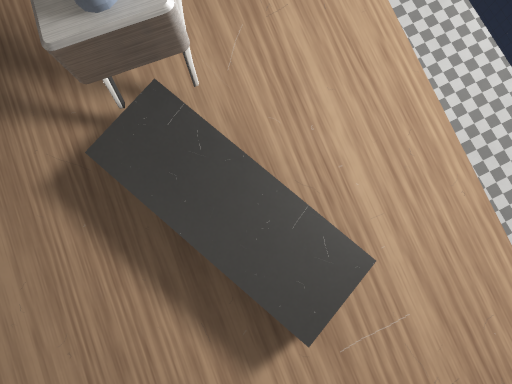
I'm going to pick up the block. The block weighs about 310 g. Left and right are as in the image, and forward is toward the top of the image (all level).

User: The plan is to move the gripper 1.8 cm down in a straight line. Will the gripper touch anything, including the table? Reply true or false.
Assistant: true
